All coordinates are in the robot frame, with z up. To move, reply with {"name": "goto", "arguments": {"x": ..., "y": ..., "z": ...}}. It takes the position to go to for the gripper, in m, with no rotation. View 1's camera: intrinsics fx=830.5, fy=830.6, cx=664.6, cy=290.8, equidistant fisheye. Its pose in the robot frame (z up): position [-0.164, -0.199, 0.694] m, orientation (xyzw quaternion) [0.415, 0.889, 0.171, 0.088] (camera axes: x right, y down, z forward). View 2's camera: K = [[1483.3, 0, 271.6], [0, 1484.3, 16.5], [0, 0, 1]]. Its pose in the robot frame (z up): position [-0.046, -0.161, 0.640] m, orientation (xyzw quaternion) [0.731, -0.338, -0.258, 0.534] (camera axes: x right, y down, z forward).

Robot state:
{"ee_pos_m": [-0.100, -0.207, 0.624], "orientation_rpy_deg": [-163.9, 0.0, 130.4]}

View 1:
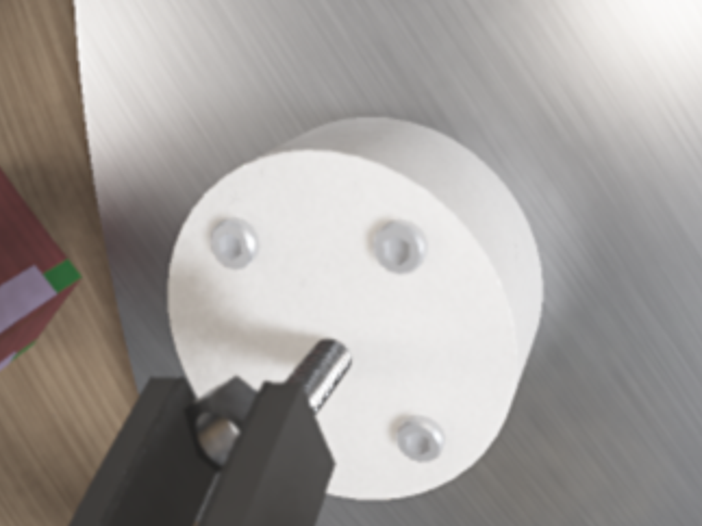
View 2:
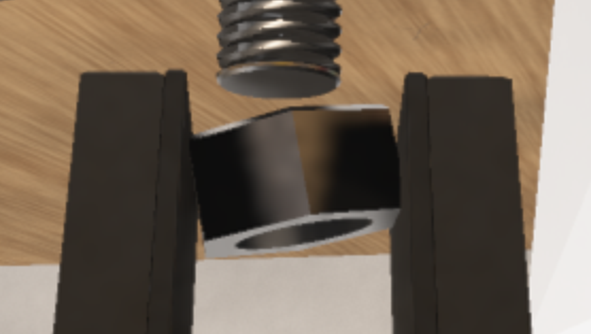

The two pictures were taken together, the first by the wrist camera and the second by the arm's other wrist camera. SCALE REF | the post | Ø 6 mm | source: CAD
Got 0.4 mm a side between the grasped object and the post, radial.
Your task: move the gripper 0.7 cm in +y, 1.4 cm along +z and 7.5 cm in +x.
{"name": "goto", "arguments": {"x": -0.025, "y": -0.200, "z": 0.638}}
